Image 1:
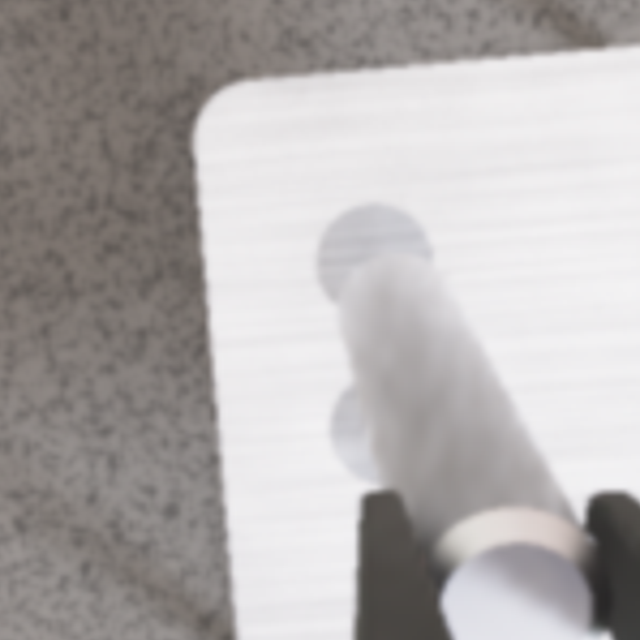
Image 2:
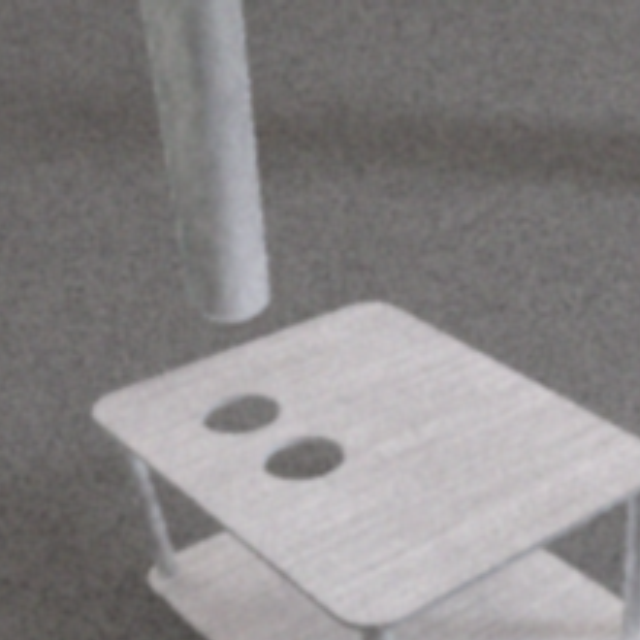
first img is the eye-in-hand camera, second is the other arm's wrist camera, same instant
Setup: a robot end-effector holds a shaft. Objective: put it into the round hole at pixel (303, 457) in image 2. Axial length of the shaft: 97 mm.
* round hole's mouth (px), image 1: [388, 428]
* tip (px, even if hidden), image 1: [395, 308]
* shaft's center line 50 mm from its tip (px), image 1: [441, 426]
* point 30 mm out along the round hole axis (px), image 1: [403, 463]
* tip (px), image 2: [230, 305]
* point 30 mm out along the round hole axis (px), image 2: [275, 314]
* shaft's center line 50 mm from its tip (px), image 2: [193, 20]
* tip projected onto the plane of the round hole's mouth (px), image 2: [255, 420]
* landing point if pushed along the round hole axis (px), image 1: [382, 293]
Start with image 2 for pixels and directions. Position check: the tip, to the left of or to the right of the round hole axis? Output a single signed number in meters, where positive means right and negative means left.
-0.008
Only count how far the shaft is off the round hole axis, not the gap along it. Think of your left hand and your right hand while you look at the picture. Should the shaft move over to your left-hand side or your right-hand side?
It should move over to the right-hand side.
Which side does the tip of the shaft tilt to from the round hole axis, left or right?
left
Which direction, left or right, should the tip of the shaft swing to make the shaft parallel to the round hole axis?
right
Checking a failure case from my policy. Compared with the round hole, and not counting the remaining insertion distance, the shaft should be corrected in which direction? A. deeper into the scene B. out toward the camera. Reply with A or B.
B
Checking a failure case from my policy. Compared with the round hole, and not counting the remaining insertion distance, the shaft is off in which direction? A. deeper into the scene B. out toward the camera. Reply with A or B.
A
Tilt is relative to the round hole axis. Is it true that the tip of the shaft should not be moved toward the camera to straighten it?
No
